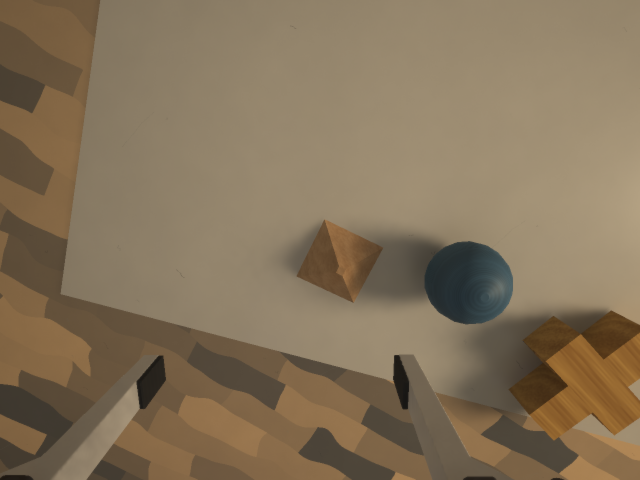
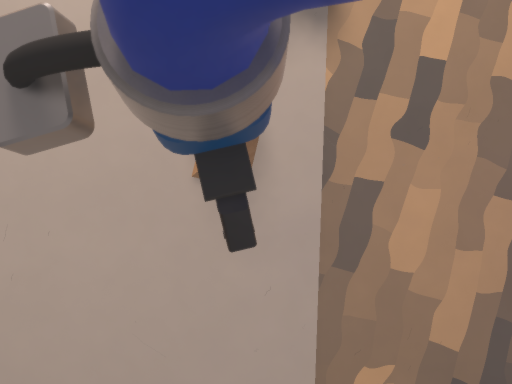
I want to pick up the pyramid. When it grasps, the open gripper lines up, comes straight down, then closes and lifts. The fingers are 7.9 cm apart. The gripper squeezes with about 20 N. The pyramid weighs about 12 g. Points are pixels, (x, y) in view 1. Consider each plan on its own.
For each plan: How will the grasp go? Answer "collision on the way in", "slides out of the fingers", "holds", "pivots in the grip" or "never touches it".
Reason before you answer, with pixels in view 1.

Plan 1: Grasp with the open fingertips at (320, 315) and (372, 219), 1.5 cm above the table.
Way in: clear.
The fingers overlap it by 0.7 cm from their tips.
They meet a corner or a slope.
That's too steep for friction to hold.
Answer: slides out of the fingers

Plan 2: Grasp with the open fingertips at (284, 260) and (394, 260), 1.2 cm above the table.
Way in: clear.
The fingers overlap it by 1.1 cm from their tips.
They meet a corner or a slope.
That's too steep for friction to hold.
Answer: slides out of the fingers
